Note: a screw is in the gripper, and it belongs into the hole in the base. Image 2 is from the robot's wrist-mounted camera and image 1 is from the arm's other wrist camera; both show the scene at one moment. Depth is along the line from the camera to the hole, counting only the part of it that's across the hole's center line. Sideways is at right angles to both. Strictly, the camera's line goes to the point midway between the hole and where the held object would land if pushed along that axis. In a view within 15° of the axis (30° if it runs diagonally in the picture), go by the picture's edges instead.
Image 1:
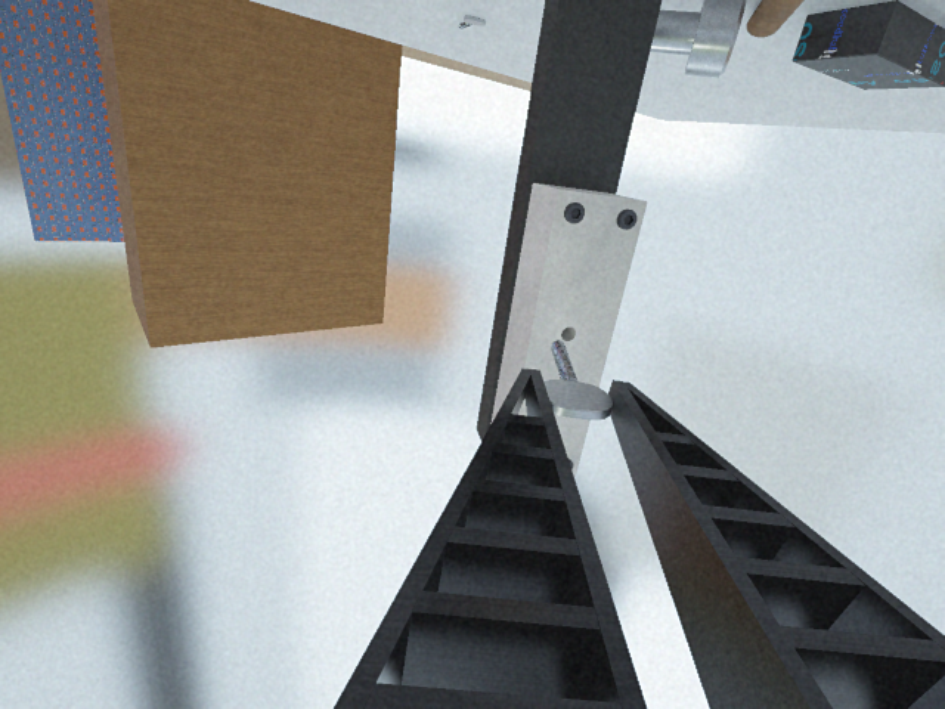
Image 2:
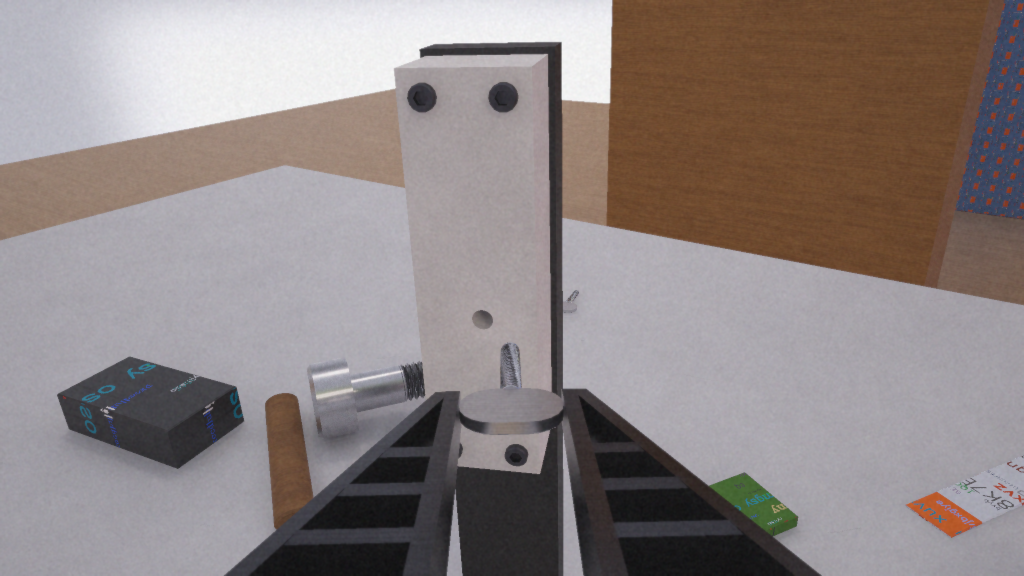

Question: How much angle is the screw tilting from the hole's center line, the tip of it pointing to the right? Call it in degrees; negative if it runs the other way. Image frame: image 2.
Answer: -8

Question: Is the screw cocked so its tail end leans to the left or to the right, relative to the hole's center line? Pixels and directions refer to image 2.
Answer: right

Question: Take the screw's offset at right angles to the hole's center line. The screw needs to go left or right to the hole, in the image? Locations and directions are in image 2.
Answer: Left

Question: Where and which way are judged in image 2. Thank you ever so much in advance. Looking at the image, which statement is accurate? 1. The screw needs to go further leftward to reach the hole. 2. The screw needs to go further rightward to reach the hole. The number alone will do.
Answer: 1

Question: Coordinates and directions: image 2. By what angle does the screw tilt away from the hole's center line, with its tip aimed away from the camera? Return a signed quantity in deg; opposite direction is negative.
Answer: 11
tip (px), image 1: [557, 345]
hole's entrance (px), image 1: [568, 334]
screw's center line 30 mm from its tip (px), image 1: [578, 408]
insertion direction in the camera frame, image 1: [-0.21, -0.40, 0.89]
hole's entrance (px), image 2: [482, 319]
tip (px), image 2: [510, 350]
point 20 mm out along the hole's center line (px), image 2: [459, 365]
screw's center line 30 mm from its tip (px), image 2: [511, 421]
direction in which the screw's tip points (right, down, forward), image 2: [-0.01, -0.30, 0.95]
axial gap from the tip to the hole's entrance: 12 mm
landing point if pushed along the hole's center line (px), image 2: [520, 324]
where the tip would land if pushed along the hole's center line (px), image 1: [543, 330]
